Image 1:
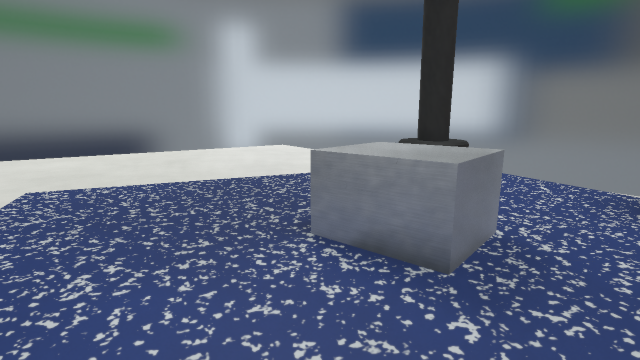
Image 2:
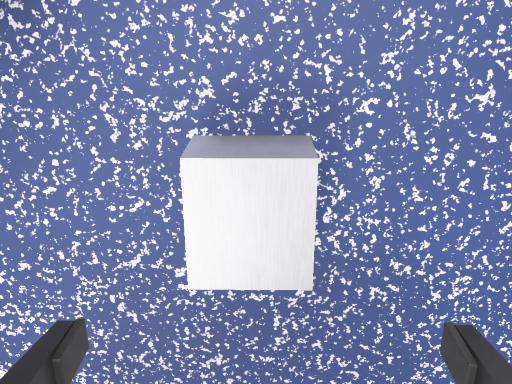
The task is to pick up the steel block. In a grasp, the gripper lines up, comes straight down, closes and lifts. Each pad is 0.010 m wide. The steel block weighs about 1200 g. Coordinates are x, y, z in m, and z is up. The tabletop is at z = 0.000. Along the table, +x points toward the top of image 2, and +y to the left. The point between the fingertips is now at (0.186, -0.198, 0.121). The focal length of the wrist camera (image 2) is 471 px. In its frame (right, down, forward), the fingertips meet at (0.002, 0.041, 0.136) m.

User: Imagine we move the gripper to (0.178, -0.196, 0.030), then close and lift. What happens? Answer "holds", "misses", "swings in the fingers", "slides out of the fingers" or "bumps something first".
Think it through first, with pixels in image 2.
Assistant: Open fingertips: (150, 225) and (366, 227)
Their height above the table: 0.030 m
Way in: clear.
The fingers overlap it by 0.009 m from their tips.
Width at the pads: 0.059 m
Once gripped, the pads press on it head-on.
Weight: about 1200 g
Center of mass: (250, 210), 0.004 m horizontally from the middle of where it's gripped
The pads can hold that.
Answer: holds

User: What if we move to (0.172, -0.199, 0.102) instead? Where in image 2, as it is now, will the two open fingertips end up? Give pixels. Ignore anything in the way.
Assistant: (113, 331) and (416, 335)
